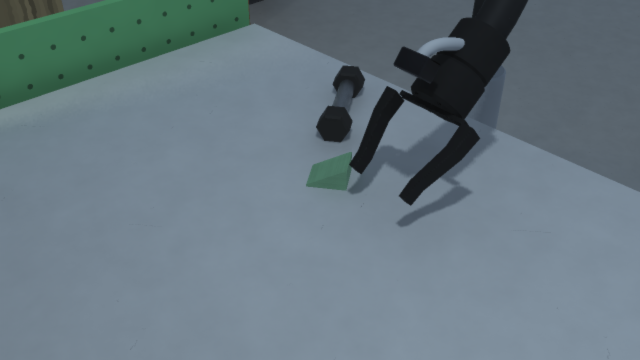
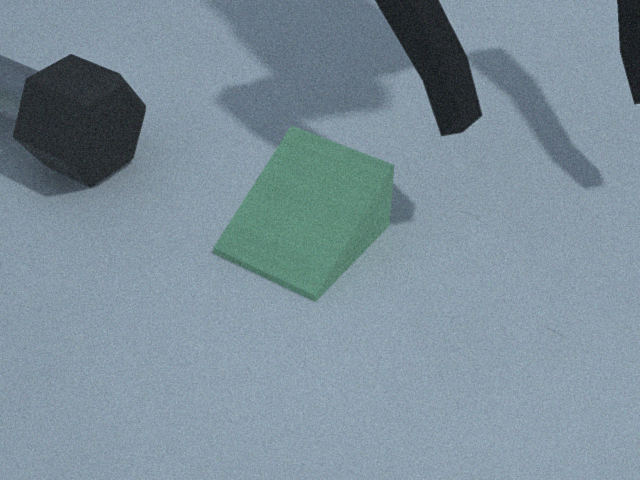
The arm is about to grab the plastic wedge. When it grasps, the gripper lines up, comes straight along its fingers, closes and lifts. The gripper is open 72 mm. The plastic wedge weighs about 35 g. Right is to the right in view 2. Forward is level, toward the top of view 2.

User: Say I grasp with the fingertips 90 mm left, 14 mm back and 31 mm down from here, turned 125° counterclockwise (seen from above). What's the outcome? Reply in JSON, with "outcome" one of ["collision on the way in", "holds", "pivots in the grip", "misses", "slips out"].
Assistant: {"outcome": "holds"}
